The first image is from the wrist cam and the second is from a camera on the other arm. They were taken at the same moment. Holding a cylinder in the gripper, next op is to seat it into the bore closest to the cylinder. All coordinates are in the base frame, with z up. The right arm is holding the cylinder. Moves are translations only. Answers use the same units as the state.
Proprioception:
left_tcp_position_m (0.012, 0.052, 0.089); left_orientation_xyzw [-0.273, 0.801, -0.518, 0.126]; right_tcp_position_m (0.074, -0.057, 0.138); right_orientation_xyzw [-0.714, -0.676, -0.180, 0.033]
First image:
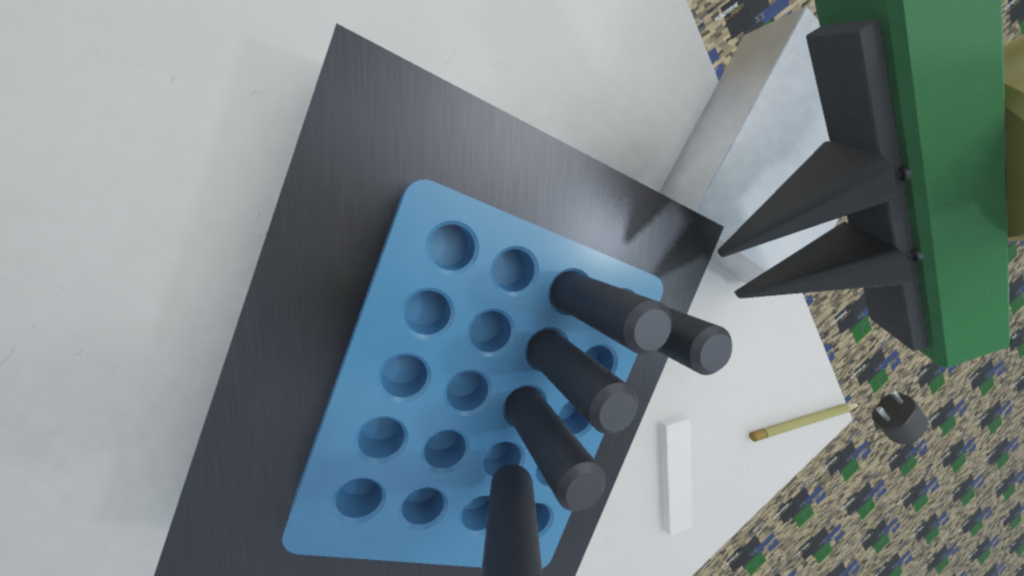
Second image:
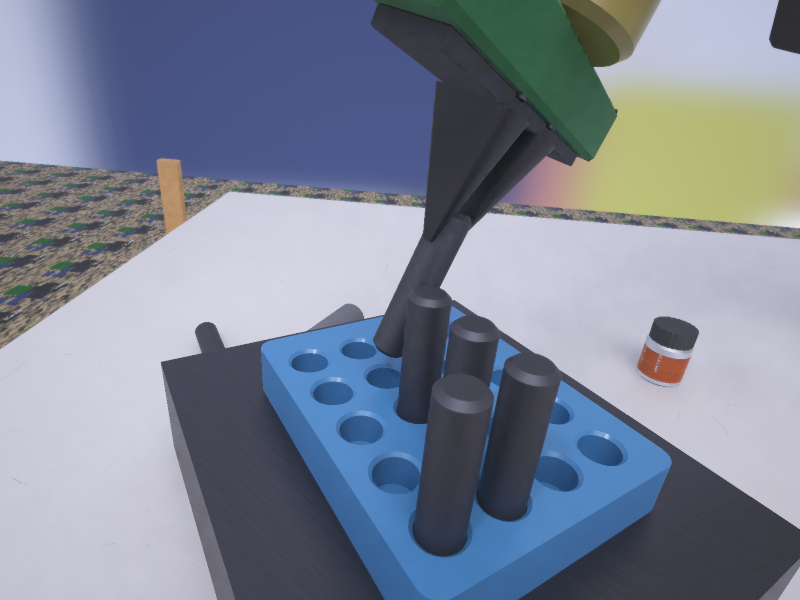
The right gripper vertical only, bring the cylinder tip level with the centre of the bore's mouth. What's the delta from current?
(0.000, 0.000, -0.013)
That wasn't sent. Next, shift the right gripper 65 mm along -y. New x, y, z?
(0.074, -0.122, 0.138)
